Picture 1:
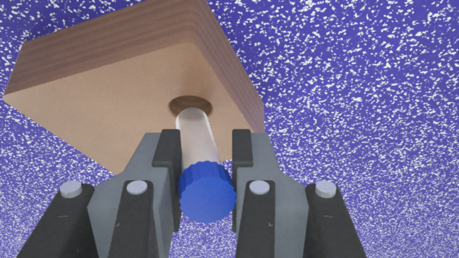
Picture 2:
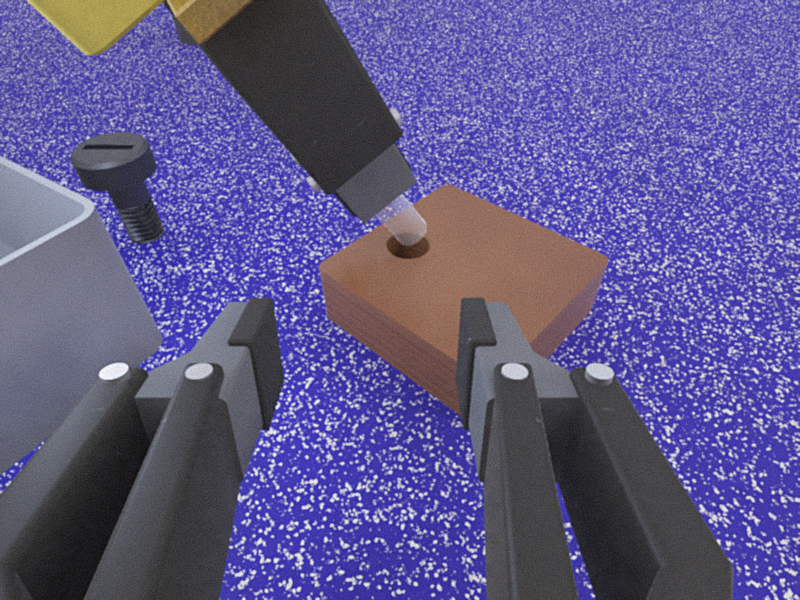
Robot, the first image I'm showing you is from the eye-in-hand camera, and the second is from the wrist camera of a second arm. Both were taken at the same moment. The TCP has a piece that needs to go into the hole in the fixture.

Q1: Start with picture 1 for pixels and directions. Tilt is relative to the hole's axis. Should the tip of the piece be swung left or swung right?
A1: It should be swung right.
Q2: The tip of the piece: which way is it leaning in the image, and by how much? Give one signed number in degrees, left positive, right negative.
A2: 6°
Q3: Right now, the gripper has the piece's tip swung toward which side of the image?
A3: Left
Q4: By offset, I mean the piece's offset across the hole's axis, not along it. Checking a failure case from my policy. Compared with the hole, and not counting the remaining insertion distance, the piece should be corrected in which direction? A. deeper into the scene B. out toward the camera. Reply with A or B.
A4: B
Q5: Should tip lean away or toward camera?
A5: toward
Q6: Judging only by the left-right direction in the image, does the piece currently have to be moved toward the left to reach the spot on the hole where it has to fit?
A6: Yes
